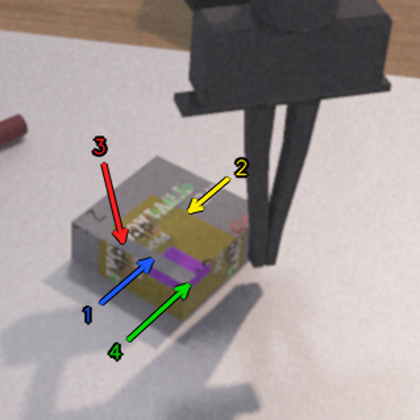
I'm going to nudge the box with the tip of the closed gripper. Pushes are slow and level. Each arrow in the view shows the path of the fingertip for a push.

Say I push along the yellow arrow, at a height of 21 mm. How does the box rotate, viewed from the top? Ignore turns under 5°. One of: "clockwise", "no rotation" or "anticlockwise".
no rotation
